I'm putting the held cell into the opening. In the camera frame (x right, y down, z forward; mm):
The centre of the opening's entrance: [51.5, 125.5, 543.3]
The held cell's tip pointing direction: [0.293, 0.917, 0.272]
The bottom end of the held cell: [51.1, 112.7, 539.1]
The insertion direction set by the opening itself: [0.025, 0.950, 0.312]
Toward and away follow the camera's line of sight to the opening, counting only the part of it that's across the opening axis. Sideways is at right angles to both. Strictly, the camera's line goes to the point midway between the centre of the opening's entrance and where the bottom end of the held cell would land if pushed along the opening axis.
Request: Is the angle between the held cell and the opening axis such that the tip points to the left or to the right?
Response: Right
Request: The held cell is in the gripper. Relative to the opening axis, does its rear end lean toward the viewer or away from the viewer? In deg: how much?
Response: 0°
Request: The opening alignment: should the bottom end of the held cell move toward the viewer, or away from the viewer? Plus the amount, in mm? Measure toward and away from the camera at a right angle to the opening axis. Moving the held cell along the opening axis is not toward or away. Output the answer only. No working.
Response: 0.0 mm
